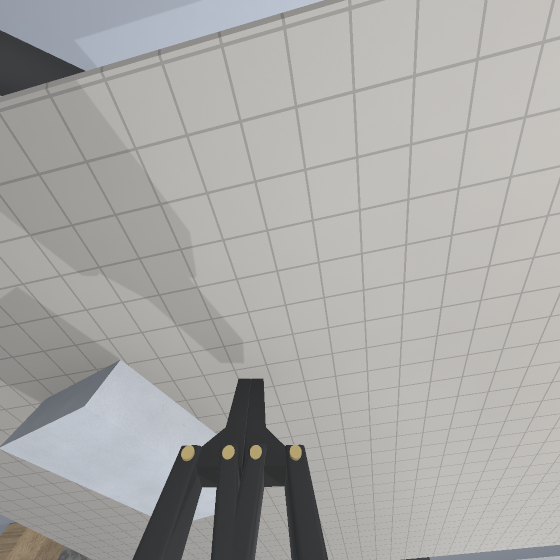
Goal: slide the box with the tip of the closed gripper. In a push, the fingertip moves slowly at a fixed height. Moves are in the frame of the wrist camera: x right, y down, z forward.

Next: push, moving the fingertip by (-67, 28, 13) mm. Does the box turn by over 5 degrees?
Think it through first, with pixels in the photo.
The push goes from (251, 389) to (140, 425).
In the photo, it goes mostly left.
The center of mass is at (150, 455). Projected to the push's height, it's at (153, 449).
The push's line passes above the center of mass.
Pushing left, above the center of mass, turns it counterclockwise.
Answer: Yes

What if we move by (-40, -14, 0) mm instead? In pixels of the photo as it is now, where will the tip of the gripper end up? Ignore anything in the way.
(176, 363)
